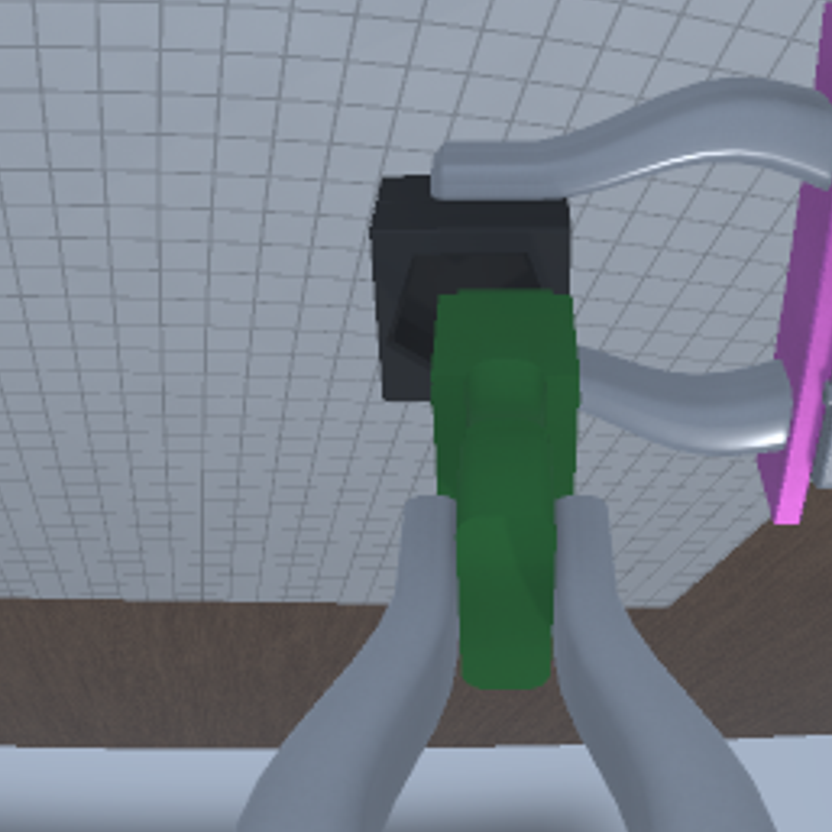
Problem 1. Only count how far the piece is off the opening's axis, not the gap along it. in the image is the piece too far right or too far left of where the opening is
too far right
